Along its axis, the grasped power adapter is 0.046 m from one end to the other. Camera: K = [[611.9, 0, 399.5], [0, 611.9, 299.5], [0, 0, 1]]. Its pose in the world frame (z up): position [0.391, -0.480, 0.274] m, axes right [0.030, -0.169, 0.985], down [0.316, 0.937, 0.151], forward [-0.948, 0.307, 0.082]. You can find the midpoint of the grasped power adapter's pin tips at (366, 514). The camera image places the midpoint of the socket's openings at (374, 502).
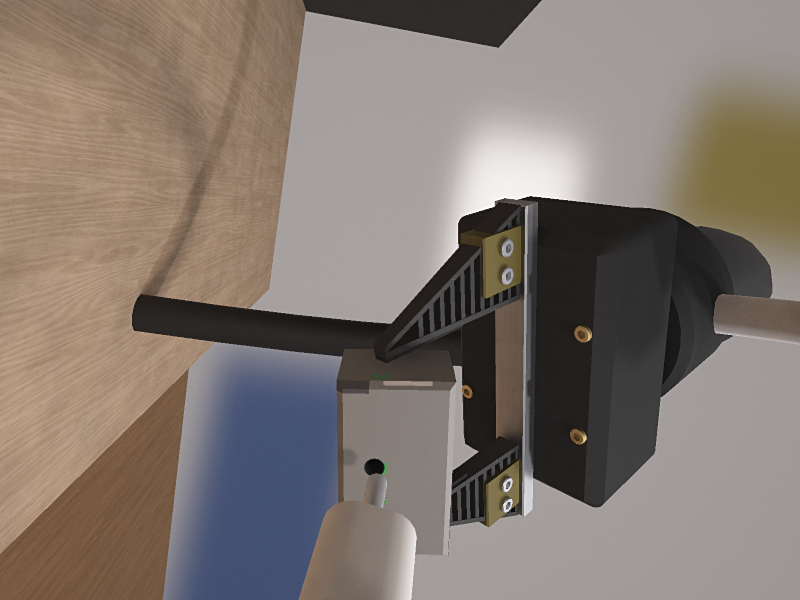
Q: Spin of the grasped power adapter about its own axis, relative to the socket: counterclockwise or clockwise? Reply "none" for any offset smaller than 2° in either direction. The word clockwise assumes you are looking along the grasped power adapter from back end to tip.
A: Clockwise
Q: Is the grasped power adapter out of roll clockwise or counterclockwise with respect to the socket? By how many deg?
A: Clockwise, 15°
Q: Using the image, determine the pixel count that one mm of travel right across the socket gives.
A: 4.2
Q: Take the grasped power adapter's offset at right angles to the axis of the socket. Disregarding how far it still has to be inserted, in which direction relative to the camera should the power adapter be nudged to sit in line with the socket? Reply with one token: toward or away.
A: away
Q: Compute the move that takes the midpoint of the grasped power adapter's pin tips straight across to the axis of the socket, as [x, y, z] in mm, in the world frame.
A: [0.1, 2.4, 1.7]
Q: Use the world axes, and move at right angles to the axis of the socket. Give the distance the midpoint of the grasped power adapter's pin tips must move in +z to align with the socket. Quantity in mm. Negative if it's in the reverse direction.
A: 1.7
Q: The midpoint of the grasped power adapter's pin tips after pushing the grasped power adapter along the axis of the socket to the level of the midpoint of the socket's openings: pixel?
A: (368, 493)
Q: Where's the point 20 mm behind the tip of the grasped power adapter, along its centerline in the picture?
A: (352, 582)
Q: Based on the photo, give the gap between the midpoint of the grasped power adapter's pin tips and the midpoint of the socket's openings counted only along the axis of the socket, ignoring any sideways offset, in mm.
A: 8.2 mm
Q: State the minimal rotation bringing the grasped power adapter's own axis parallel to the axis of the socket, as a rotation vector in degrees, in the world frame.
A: [0, -4, -4]
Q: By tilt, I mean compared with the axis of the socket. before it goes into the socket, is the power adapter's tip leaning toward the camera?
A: yes
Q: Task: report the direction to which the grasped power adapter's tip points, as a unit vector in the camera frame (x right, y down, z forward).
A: [0.09, -0.33, 0.94]
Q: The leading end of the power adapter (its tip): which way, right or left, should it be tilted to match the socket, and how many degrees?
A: Left, 4°
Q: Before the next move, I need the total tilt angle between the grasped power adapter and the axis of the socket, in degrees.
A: 6°
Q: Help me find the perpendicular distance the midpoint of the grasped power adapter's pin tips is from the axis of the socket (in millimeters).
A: 2.9 mm
